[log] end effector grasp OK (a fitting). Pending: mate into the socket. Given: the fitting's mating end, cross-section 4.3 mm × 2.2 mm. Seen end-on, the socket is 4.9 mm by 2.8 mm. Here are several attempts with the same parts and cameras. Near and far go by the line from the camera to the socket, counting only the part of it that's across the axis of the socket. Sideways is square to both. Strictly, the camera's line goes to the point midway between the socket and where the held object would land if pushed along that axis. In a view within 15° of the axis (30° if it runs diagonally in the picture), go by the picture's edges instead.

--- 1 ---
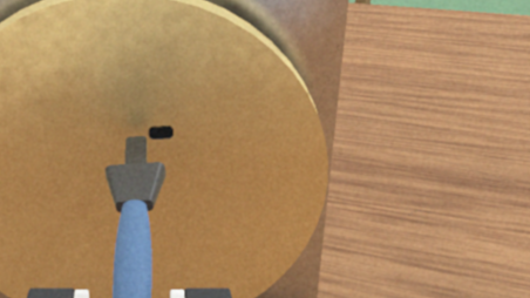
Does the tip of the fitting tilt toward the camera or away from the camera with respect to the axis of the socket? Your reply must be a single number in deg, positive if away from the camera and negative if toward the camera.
-8
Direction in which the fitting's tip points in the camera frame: [0.00, -0.75, 0.66]
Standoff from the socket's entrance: 3.2 mm

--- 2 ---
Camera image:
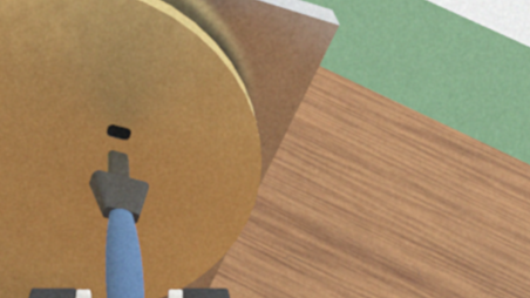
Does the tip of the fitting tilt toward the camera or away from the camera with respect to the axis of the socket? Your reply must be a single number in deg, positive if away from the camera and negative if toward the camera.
-1
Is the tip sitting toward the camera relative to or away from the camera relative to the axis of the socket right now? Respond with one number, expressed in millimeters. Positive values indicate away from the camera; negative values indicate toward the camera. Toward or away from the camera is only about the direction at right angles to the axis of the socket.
1.4
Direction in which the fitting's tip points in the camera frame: [-0.07, -0.69, 0.72]
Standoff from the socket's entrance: 6.8 mm

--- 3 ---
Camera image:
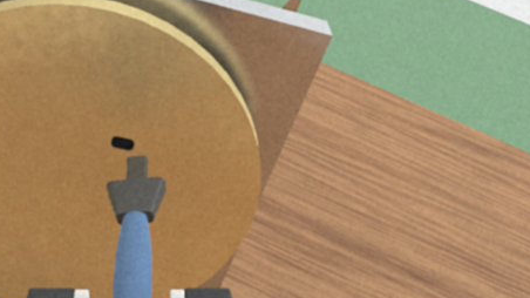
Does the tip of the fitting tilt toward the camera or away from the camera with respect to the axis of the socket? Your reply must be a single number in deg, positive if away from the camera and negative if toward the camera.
0
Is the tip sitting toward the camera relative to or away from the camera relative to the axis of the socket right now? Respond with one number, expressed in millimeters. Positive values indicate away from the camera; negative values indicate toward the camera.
-3.4
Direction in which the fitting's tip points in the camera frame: [0.00, -0.68, 0.74]
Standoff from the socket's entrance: 11.2 mm

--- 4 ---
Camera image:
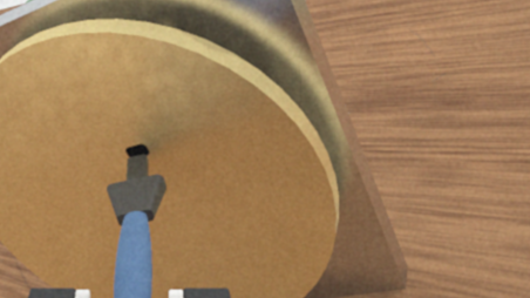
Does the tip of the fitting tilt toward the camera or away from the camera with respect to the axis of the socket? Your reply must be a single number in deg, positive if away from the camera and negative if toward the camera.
12
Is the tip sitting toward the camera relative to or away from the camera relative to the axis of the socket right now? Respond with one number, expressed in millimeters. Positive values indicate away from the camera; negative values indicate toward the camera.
0.7
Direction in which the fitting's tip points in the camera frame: [0.00, -0.68, 0.74]
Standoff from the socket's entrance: 1.6 mm

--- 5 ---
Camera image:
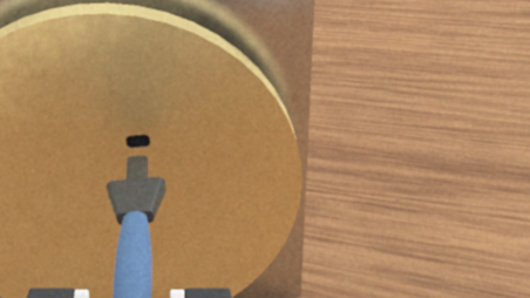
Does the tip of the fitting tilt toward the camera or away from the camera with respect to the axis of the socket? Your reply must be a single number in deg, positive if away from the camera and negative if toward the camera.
0
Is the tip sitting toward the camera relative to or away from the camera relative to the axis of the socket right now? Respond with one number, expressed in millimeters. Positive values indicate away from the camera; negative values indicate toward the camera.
0.3
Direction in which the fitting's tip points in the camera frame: [0.00, -0.68, 0.74]
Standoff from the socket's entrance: 6.8 mm

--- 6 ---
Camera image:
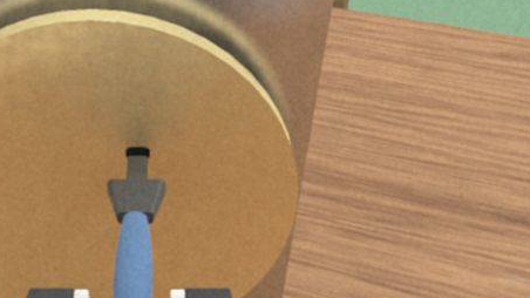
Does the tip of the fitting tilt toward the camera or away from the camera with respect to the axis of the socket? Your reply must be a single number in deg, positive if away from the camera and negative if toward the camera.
0
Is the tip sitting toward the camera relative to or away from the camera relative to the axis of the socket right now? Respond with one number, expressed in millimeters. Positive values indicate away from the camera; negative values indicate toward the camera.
0.0
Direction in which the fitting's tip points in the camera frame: [0.00, -0.68, 0.74]
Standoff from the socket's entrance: 2.6 mm

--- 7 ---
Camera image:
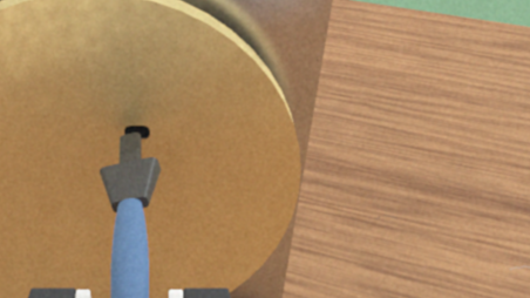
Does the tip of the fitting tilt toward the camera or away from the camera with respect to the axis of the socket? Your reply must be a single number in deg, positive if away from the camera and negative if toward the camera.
-7
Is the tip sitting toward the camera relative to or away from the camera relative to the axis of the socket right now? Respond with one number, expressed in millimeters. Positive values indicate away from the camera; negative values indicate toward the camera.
-0.4
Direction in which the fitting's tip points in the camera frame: [-0.02, -0.76, 0.65]
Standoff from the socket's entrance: 3.0 mm

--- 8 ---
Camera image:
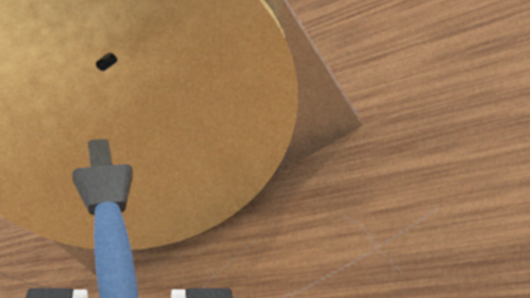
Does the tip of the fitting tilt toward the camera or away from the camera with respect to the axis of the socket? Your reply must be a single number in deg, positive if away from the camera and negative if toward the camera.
-1
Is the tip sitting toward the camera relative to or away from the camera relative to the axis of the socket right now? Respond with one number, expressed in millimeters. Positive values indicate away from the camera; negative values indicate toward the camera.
3.0
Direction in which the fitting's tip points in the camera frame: [-0.14, -0.73, 0.66]
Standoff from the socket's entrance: 26.5 mm
